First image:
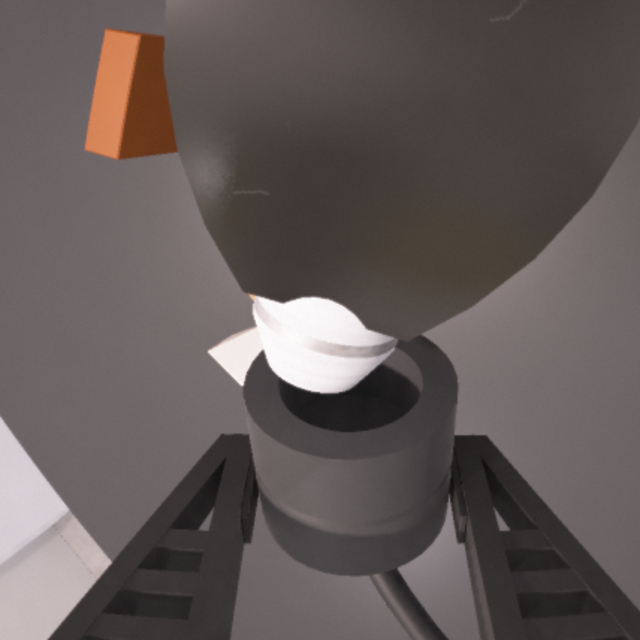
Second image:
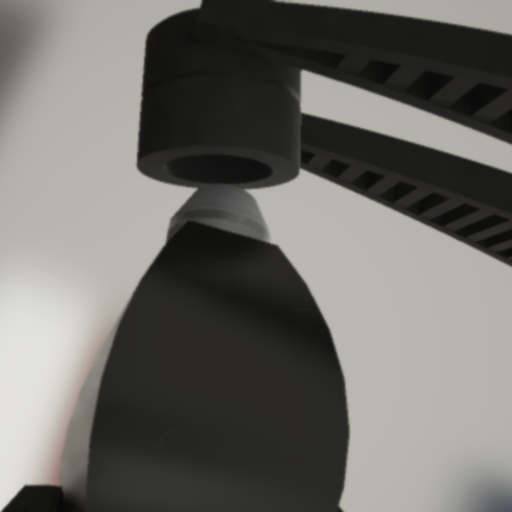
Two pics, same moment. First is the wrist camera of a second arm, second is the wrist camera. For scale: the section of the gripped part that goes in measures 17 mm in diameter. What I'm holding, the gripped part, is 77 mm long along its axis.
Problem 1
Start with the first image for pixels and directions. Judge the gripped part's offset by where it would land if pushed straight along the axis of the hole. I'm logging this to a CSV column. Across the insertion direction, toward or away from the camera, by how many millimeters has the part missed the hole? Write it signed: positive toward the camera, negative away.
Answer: 1.7

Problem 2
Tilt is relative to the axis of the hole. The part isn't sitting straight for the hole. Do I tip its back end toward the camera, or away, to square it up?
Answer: Toward

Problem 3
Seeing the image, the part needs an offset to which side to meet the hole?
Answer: The right

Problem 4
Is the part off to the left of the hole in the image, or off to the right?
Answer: It's off to the left.

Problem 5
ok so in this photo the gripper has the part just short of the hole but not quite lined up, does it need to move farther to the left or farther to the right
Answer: farther to the right

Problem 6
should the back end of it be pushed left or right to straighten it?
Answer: left
